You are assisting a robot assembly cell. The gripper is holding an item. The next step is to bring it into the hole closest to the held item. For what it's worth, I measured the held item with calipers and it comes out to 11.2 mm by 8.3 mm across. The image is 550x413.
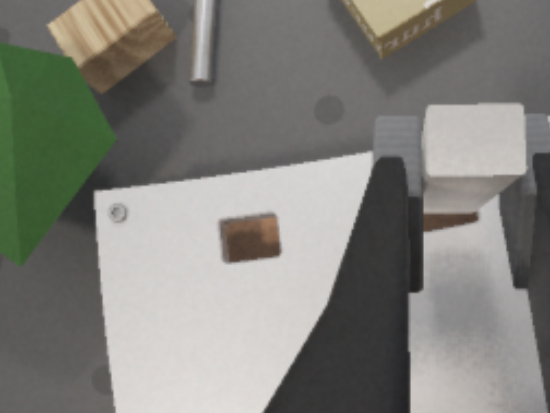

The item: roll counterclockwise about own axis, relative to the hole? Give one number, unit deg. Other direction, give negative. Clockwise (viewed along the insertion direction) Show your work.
Across its tip, its midline runs from [415, 190] to [476, 190]
Matched to the hole, that would run from [416, 196] to [476, 184]
So it's rolled about 10° clockwise
Answer: -10
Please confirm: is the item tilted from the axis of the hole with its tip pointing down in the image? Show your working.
Tip at [446, 190]
50 mm back along its center line: [471, 147]
If it were straight, that would be at [450, 114]
The difference has a component of 33.2 px down in the image
At about 7.93 px/mm, that's 33.2 / 7.93 = 4.2 mm
Its top leans asin(4.2 / 50) = 5° that way, so its tip points up in the image
Answer: no
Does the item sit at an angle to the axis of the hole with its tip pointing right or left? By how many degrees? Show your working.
Tip at [446, 190]
50 mm back along its center line: [471, 147]
If it were straight, that would be at [450, 114]
The difference has a component of 20.4 px right
At about 8.3 px/mm, that's 20.4 / 8.3 = 2.5 mm
Its top leans asin(2.5 / 50) = 3° that way, so its tip points left
Answer: 3 degrees left
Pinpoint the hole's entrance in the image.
[446, 205]
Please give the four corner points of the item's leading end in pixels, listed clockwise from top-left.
[415, 168], [476, 168], [477, 212], [415, 213]
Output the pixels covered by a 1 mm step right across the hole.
4.9
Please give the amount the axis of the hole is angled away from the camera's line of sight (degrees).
10
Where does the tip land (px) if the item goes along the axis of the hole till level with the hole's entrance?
[445, 205]
